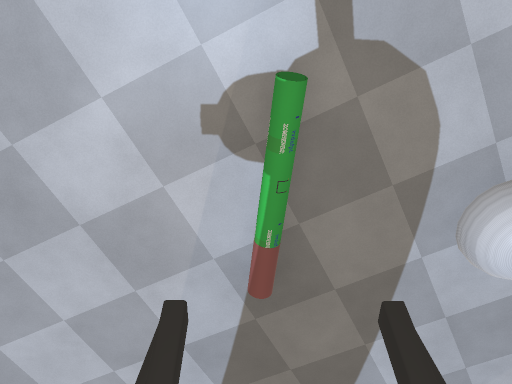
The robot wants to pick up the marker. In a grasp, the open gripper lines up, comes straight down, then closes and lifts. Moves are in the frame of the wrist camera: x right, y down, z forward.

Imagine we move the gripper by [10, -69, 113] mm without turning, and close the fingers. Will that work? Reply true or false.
true
